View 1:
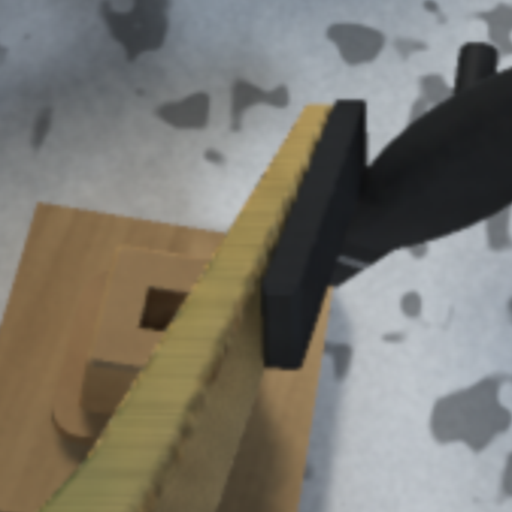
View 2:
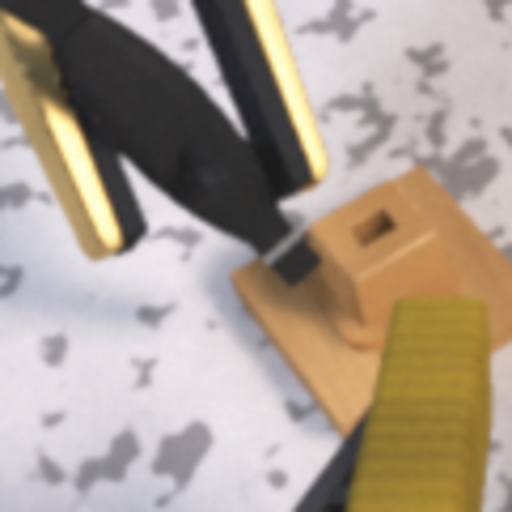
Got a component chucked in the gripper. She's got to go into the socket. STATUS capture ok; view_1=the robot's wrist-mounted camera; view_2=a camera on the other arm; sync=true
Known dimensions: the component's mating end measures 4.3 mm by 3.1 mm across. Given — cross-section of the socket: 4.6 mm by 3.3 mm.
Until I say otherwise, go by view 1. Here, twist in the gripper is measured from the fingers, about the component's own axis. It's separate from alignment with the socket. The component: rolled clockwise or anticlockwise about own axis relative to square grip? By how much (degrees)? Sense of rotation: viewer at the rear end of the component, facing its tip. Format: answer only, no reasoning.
3.6° clockwise
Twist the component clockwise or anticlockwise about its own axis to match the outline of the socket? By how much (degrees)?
0.0°
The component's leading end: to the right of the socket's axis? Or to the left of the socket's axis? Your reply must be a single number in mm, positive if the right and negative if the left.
9.6
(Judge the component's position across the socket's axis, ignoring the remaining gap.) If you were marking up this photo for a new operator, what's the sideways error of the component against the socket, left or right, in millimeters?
Right, 9.6 mm
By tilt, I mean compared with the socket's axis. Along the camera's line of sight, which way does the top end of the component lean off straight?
Toward the camera
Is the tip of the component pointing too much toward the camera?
No
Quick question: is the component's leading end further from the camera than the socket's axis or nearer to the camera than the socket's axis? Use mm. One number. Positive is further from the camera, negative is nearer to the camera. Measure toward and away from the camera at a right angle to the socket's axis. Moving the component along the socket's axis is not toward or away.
4.6
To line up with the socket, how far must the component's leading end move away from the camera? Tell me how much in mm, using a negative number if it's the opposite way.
-4.6
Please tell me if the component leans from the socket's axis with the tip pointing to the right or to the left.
left
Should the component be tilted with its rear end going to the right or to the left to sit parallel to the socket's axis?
left
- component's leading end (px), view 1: (314, 263)
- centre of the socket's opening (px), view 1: (173, 312)
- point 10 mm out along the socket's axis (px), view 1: (188, 255)
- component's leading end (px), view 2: (301, 266)
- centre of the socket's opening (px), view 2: (371, 227)
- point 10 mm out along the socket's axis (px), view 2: (359, 168)
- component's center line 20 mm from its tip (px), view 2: (204, 164)
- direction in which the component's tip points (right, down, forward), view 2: [0.30, 0.57, 0.77]
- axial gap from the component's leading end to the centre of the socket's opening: 5.0 mm
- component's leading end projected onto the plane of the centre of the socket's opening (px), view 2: (309, 294)
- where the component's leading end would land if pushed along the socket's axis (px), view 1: (304, 290)
